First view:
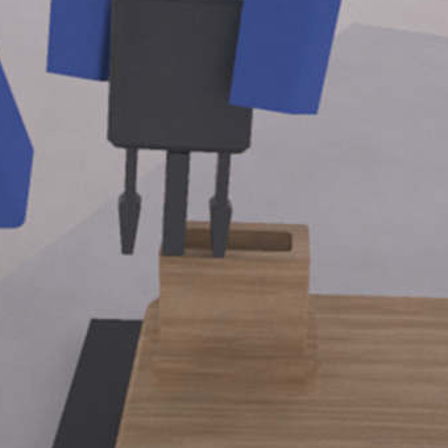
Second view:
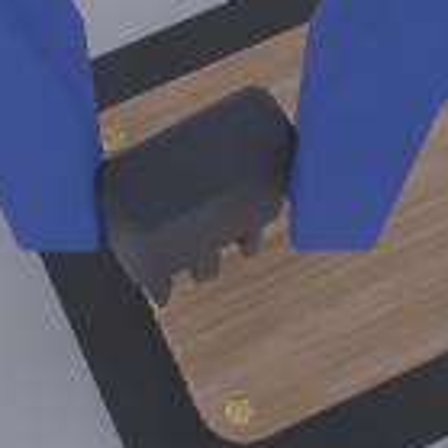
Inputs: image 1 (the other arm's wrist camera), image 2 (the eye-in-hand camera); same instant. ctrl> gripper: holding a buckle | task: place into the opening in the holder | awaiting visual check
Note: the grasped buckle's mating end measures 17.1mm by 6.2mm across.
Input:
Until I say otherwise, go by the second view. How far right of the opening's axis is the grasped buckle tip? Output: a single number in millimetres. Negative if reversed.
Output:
-6
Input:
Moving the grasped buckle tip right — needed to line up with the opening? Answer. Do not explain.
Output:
Yes
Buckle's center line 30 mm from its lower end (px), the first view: (183, 55)
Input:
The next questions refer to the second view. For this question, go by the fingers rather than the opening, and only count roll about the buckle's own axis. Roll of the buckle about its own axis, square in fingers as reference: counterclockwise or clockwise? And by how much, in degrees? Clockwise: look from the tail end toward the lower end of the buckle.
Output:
Counterclockwise, 30.5 deg
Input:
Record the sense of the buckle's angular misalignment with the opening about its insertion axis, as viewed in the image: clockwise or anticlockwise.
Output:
anticlockwise
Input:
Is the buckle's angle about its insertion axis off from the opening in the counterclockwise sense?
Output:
Yes.
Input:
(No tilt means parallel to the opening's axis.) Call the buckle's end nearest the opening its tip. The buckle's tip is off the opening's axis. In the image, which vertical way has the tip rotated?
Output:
Down
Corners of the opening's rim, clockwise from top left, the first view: (181, 228), (292, 231), (292, 252), (177, 248)
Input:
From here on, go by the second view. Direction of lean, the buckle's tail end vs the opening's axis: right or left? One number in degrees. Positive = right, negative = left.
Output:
-1.3
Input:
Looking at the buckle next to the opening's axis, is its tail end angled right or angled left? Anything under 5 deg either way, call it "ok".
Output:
ok
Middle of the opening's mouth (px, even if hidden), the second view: (236, 190)
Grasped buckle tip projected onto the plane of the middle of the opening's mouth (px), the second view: (196, 263)
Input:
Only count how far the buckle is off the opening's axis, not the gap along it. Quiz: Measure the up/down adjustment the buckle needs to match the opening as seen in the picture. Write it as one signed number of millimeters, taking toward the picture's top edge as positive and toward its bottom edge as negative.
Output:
+10 mm
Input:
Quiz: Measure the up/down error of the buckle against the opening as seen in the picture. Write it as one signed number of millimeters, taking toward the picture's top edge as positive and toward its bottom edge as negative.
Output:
-10 mm
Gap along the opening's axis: 2 mm
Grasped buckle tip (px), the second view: (196, 261)
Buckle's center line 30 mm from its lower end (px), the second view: (196, 185)
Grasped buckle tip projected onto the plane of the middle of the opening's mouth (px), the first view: (173, 259)
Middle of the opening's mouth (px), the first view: (235, 240)
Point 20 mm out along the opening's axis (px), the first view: (237, 123)
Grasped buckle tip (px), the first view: (172, 249)
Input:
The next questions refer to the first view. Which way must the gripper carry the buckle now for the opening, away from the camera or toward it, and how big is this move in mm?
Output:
Away from the camera, 6 mm.
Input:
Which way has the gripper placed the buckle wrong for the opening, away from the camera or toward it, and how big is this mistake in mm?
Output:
Toward the camera, 6 mm.
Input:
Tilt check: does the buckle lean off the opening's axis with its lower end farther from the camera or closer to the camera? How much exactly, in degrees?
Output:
Closer, 8.6 deg
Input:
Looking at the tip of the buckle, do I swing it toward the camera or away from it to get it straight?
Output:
Away
